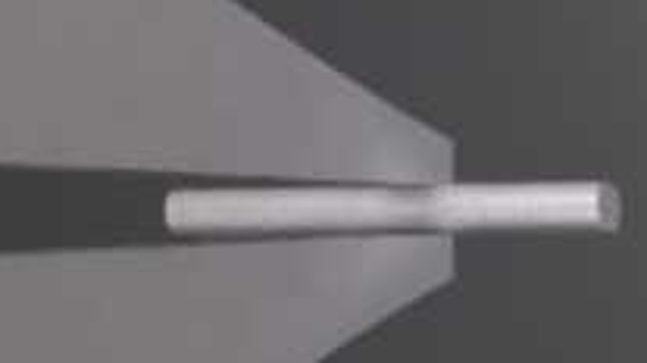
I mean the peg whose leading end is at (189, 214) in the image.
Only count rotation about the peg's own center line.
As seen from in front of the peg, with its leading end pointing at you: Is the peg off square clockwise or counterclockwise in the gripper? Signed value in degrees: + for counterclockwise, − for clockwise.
+5.9

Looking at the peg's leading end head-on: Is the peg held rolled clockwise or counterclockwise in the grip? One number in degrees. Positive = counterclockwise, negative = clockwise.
+5.9
